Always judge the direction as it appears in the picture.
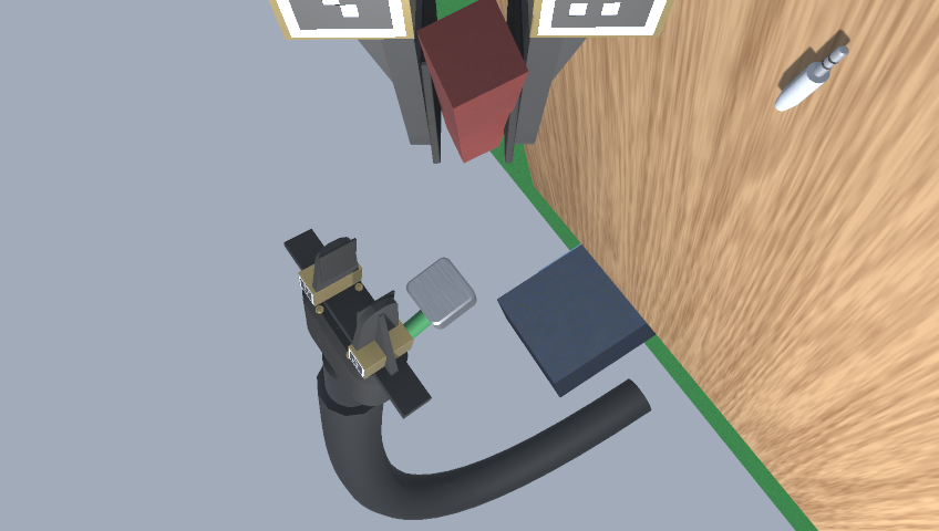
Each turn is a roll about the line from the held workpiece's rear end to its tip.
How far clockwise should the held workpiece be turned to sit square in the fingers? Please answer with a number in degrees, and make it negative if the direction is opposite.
25.4
